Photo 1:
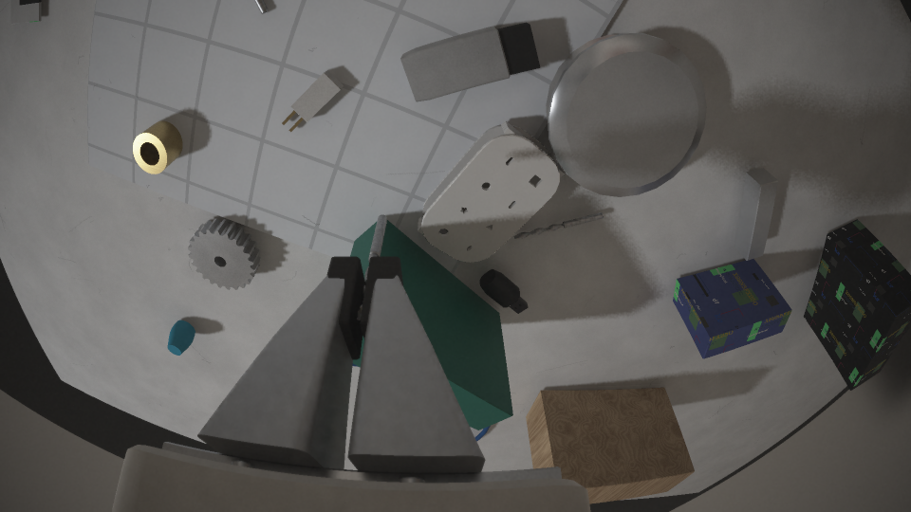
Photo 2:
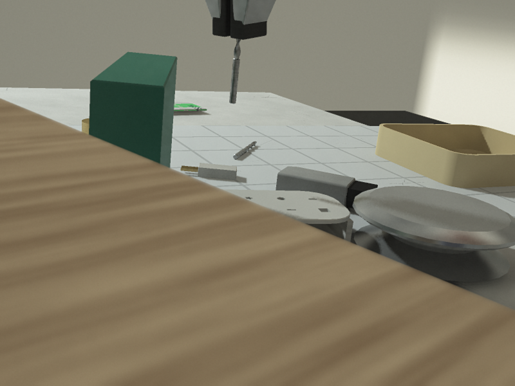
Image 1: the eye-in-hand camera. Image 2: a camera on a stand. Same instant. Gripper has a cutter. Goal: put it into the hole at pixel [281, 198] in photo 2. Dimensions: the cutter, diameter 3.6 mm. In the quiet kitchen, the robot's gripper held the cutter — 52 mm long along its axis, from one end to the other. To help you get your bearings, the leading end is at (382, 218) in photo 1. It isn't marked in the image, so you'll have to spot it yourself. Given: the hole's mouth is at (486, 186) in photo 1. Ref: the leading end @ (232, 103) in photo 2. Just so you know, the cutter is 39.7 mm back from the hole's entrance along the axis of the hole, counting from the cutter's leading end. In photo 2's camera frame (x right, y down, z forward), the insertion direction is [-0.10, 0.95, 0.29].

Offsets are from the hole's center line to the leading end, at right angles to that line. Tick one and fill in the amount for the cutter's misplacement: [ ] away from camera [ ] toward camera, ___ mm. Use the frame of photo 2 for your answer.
Away from camera, 32.3 mm
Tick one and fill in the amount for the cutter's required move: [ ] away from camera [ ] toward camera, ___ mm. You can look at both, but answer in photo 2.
Toward camera, 32.3 mm
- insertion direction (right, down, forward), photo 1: [-0.03, -0.62, 0.78]
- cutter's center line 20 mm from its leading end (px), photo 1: (375, 250)
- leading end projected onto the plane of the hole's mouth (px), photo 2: (225, 175)
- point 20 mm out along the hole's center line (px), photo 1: (490, 208)
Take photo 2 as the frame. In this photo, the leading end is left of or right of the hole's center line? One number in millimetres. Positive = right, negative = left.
-30.0
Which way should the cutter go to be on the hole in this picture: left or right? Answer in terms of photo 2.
right
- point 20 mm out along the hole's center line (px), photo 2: (285, 159)
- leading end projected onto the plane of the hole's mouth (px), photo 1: (393, 171)
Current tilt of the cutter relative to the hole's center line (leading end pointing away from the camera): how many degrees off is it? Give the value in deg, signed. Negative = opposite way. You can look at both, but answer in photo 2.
0.0
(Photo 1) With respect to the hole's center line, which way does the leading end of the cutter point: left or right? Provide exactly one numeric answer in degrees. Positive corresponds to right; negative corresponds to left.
0.0
